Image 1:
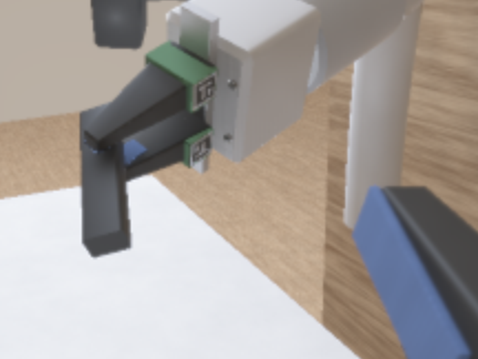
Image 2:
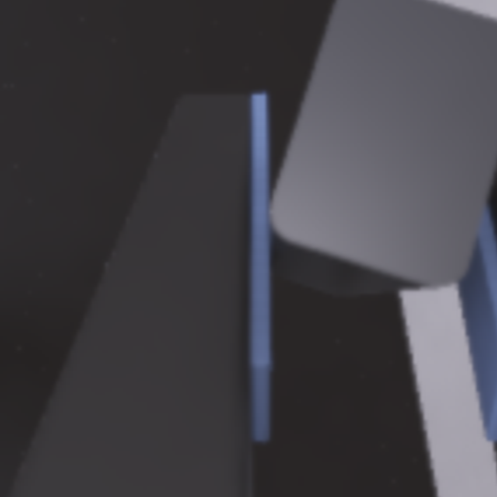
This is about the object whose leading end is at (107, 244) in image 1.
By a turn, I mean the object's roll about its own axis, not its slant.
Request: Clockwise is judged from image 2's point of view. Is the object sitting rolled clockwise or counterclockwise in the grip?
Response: Clockwise
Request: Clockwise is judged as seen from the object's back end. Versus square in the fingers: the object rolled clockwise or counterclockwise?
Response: Clockwise
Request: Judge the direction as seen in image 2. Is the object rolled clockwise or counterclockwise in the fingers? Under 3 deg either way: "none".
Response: Clockwise
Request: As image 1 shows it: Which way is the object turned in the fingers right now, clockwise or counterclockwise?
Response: Counterclockwise
